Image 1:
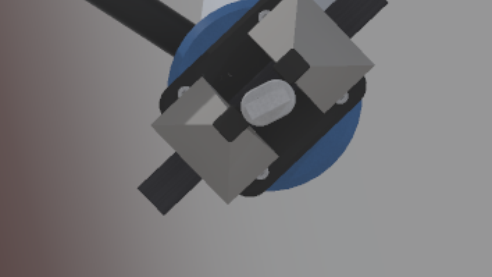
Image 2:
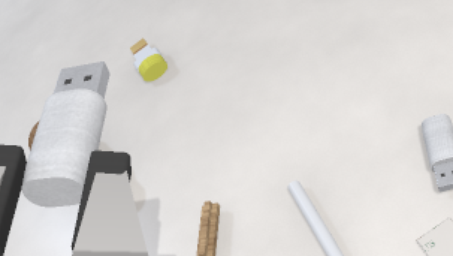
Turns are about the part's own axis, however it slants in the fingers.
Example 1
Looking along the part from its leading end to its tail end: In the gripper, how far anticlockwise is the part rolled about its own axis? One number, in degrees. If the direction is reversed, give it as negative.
-16.1
